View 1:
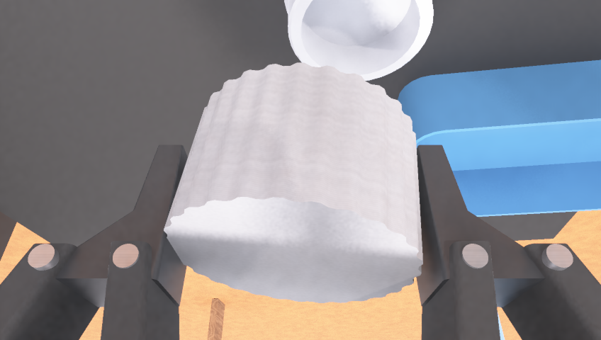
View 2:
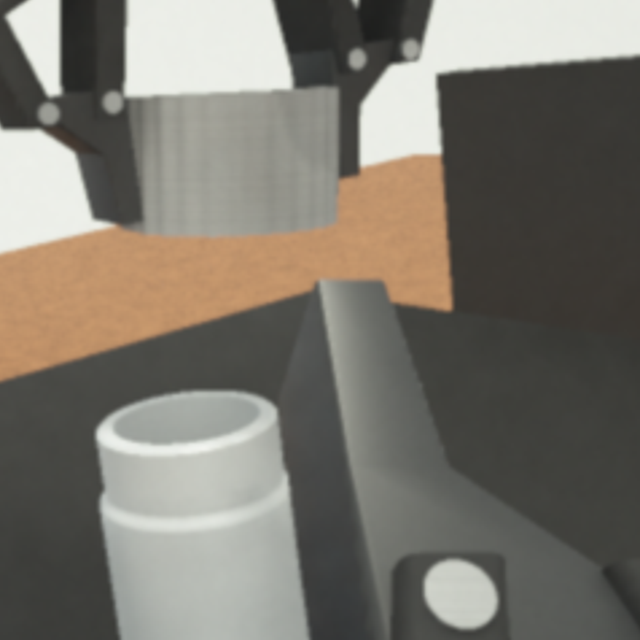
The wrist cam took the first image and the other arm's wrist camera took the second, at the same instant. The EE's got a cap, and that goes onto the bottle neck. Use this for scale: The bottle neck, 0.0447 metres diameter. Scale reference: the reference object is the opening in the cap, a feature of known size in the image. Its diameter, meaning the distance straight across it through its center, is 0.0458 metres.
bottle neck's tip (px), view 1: [359, 31]
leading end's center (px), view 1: [306, 145]
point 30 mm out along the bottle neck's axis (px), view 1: [368, 102]
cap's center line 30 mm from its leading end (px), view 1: [291, 260]
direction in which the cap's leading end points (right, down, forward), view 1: [0.11, -0.82, 0.56]
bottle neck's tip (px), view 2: [185, 418]
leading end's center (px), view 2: [227, 223]
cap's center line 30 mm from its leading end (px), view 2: [225, 94]
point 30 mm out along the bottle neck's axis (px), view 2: [169, 300]
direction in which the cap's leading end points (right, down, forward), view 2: [0.04, 0.97, 0.22]
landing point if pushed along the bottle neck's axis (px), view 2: [248, 403]
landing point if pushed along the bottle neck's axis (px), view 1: [305, 26]
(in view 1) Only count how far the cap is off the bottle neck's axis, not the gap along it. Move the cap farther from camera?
Yes
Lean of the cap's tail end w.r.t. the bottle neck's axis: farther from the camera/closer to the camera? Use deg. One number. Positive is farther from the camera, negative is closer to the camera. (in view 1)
-1
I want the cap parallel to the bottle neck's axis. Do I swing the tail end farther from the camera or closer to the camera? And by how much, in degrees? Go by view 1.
farther, 1 degree
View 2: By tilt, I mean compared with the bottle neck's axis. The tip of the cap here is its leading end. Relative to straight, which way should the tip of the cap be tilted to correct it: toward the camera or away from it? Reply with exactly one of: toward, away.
away
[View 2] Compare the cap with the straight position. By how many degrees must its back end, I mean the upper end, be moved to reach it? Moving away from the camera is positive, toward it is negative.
-2°
